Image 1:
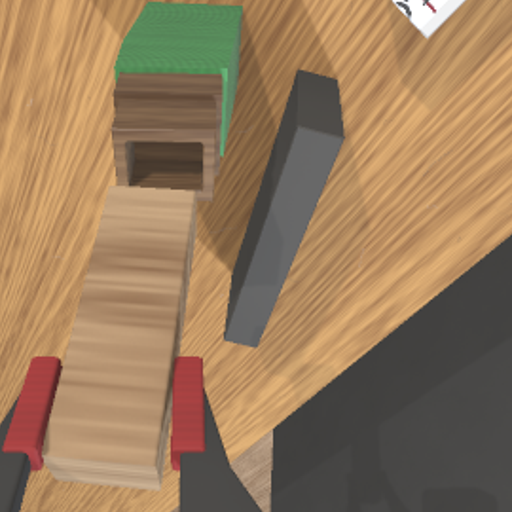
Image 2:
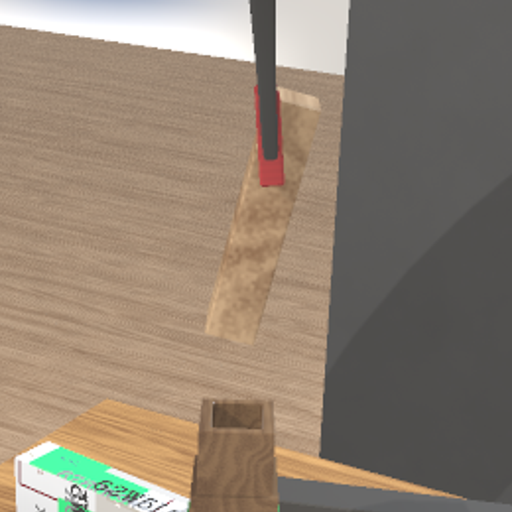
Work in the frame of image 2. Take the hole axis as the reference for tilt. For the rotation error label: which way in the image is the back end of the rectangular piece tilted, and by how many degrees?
Right, 13°
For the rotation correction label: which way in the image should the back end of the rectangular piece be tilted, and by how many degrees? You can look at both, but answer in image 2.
Left, 13°
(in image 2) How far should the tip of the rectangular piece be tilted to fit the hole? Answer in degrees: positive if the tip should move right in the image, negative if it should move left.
+13°
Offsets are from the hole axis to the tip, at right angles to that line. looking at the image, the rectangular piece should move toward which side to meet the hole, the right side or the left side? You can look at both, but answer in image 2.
the right side
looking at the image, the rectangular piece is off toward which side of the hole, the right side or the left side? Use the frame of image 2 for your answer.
the left side
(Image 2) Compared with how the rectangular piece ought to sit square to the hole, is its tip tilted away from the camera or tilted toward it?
Away from the camera
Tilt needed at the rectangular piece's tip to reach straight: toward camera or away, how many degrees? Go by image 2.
Toward, 4°
